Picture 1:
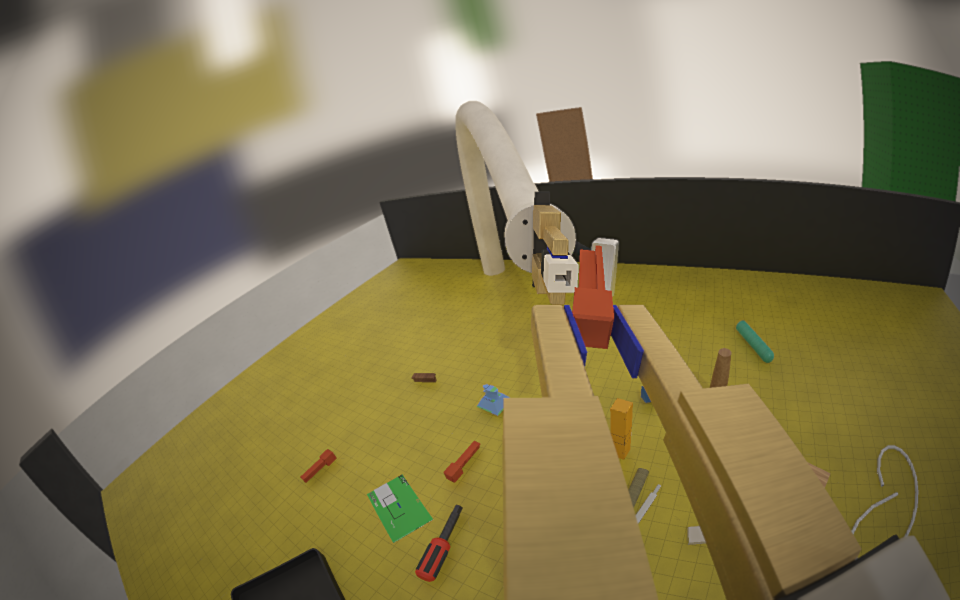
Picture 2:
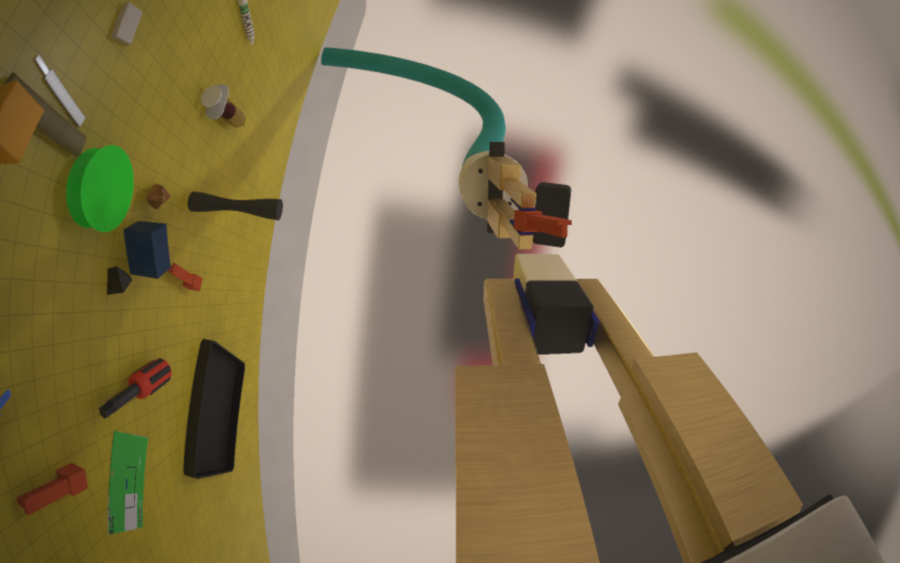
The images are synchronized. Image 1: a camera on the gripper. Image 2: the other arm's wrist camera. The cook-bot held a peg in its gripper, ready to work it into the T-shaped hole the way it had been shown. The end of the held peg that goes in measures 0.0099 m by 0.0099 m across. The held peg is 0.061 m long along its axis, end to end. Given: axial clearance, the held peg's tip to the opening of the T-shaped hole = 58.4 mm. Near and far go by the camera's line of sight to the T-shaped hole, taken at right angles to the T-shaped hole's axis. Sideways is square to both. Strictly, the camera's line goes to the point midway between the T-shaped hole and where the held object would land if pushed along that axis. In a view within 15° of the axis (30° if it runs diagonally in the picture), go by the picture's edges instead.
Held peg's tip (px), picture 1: (590, 254)
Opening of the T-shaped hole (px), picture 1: (563, 278)
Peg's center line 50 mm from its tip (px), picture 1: (591, 315)
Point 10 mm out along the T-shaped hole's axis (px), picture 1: (565, 283)
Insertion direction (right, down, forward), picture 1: [0.03, -0.34, 0.94]
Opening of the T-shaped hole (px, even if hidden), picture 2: (536, 275)
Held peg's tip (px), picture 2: (564, 228)
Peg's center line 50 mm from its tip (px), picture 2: (528, 220)
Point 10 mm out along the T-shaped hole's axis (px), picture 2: (531, 265)
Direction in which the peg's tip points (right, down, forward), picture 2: [0.23, 0.24, -0.94]
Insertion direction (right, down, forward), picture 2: [0.00, 0.44, -0.90]
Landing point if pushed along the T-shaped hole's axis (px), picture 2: (601, 271)
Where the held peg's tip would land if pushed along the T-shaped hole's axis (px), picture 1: (568, 232)
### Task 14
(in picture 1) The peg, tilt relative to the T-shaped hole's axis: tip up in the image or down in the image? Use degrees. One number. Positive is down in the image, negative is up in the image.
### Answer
-13.7
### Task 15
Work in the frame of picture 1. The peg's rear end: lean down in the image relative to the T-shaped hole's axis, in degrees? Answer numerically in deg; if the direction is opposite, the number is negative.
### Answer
13.7
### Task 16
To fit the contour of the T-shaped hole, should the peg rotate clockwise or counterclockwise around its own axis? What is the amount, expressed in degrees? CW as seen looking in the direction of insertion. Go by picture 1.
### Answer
0.0 degrees
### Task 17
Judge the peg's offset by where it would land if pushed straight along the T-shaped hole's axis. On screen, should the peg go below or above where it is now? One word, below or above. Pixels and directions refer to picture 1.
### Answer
below
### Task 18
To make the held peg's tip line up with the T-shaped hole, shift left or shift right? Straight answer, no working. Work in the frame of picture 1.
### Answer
Left
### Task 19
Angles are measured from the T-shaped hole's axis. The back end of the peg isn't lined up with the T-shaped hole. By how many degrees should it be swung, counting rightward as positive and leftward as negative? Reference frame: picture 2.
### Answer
+17.9°
